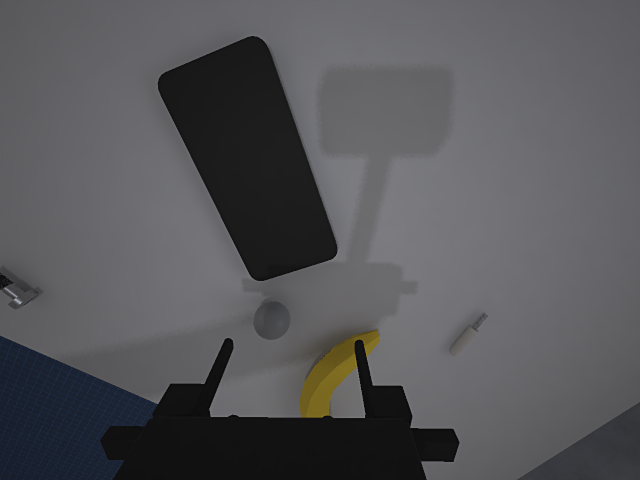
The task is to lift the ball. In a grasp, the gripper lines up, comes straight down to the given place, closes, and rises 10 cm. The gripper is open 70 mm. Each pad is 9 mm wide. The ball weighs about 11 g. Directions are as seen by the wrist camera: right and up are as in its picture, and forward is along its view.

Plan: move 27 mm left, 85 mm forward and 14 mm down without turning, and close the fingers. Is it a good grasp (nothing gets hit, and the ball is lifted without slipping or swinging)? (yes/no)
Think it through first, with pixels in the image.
Open fingertips: (233, 322) and (311, 323)
Their height above the table: 15 mm
Way in: clear.
The fingers overlap it by 18 mm from their tips.
Width at the pads: 32 mm
Once gripped, the pads press on it about 5° from head-on.
Weight: about 11 g
Center of mass: (272, 320), 3 mm horizontally from the middle of where it's gripped
The pads can hold that.
Answer: yes

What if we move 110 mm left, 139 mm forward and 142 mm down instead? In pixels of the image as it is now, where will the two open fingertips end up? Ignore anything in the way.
(174, 423) and (238, 423)

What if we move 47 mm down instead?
(233, 425) and (354, 426)

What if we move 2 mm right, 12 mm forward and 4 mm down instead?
(244, 341) and (355, 343)

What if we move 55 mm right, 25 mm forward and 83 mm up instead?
(327, 205) and (431, 207)
